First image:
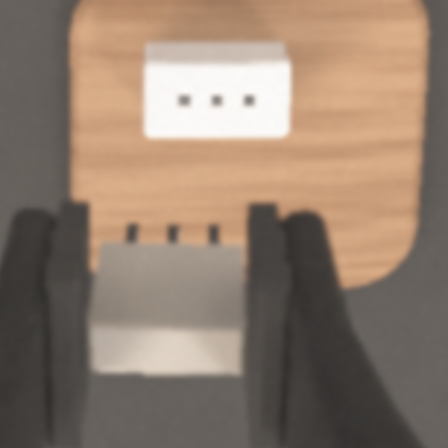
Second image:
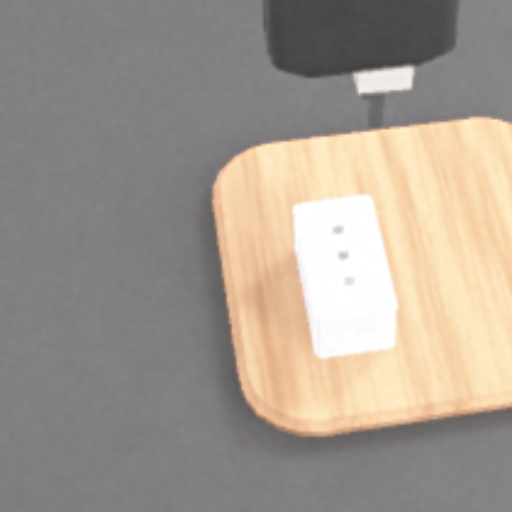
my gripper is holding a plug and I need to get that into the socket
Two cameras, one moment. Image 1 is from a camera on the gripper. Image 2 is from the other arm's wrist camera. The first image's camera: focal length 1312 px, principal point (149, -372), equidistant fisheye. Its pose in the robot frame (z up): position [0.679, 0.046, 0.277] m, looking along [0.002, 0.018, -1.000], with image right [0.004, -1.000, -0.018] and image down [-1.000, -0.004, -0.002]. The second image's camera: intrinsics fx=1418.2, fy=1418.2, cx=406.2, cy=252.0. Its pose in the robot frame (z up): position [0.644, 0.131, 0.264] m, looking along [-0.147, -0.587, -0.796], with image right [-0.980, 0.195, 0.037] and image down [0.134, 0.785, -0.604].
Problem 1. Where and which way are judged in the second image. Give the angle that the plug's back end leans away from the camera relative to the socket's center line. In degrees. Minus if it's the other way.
-1.1
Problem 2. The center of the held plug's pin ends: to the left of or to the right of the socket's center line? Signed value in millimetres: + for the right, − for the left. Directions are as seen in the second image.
2.1
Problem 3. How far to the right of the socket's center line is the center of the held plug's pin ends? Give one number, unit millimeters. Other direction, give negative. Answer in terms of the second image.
2.1
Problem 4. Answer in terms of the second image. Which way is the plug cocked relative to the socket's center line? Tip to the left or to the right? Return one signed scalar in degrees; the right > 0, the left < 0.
-2.6
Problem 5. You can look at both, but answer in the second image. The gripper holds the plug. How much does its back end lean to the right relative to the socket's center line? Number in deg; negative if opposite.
2.6
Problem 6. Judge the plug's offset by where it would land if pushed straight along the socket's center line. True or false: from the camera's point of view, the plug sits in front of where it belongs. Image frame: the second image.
True
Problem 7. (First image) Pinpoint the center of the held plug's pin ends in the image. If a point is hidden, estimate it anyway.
(173, 228)
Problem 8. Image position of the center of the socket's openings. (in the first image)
(217, 100)
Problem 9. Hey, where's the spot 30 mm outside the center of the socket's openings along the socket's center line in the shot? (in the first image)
(227, 219)
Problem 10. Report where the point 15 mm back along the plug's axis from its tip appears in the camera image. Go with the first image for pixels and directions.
(168, 317)
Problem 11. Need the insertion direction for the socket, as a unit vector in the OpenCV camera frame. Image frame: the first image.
[0.02, 0.00, 1.00]
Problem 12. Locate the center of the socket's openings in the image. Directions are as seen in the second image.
(343, 253)
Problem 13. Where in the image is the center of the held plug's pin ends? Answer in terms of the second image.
(367, 95)
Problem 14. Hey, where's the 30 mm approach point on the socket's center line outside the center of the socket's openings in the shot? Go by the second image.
(343, 53)
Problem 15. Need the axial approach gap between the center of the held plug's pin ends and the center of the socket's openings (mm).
29.2 mm
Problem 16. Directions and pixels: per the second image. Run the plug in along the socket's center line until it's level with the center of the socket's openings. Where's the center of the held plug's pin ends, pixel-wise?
(363, 286)
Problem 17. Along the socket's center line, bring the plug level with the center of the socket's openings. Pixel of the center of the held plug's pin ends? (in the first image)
(173, 111)
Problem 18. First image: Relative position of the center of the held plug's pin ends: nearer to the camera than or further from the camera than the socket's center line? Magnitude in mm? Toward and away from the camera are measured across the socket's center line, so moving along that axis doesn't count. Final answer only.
Further, 1.1 mm
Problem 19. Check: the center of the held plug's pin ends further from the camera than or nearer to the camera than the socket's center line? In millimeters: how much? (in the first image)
Further, 1.1 mm
